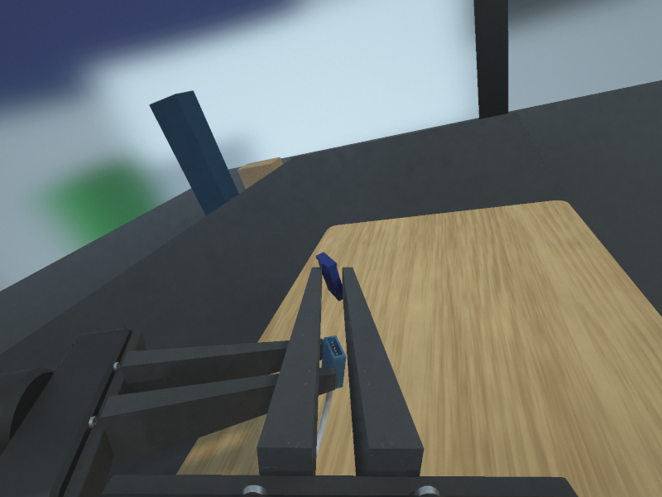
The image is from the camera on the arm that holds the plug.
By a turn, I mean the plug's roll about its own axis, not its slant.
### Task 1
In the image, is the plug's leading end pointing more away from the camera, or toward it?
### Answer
away
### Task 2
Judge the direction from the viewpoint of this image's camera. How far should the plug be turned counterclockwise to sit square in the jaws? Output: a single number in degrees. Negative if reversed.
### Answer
-26
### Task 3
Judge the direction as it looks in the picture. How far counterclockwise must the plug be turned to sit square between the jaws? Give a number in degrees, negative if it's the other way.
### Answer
-26
